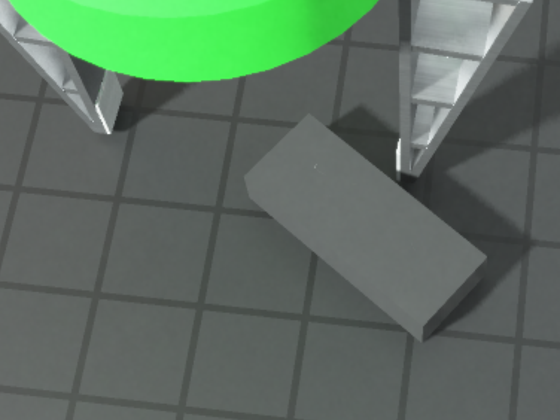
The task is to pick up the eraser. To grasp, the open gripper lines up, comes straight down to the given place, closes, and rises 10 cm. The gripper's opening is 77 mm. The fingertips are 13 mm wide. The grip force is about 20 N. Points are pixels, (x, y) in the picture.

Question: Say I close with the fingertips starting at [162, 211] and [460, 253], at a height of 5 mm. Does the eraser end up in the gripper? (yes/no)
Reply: no
